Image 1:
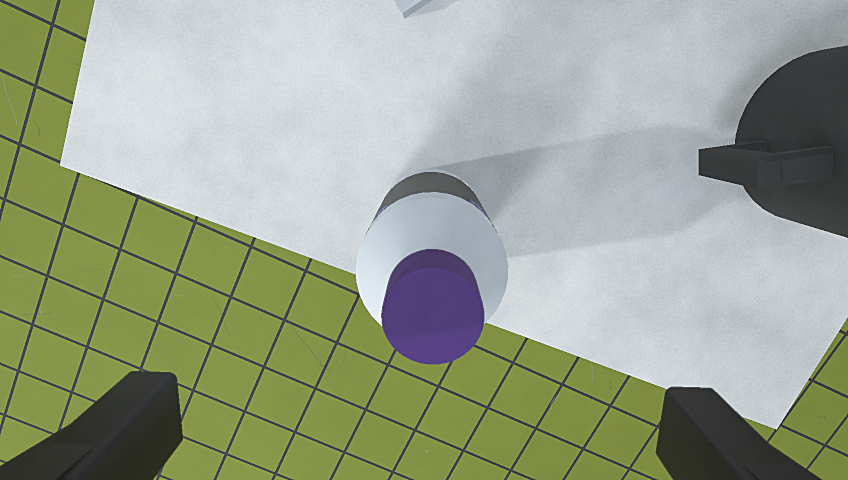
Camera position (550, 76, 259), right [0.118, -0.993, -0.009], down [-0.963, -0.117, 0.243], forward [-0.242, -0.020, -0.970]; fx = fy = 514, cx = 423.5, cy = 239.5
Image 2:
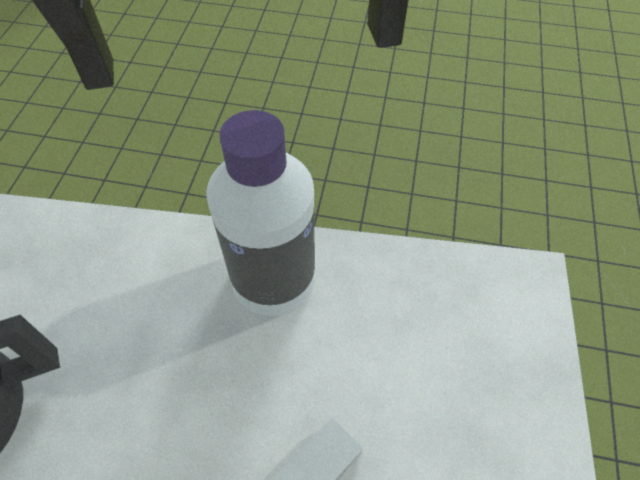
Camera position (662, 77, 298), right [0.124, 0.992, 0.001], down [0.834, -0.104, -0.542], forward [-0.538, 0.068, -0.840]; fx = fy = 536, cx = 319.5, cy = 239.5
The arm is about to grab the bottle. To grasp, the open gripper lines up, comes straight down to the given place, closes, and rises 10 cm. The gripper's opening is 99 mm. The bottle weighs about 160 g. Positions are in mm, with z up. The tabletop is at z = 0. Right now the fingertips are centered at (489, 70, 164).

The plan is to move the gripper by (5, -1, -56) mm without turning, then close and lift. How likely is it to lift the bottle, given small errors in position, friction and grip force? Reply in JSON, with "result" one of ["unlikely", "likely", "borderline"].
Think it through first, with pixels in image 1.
Open fingertips: (270, 292) and (588, 301)
Their height above the table: 108 mm
Way in: clear.
The fingers overlap it by 21 mm from their tips.
Width at the pads: 27 mm
Once gripped, the pads press on it head-on.
Weight: about 160 g
Center of mass: (431, 246), 2 mm horizontally from the middle of where it's gripped
The pads can hold that.
Answer: {"result": "likely"}

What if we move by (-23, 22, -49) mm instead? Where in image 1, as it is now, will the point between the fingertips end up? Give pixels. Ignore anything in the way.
(343, 379)

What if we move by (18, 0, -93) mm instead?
(429, 230)

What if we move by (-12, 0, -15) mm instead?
(415, 424)

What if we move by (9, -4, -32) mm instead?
(440, 314)

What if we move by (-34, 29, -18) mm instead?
(293, 476)

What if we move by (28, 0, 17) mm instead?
(438, 320)
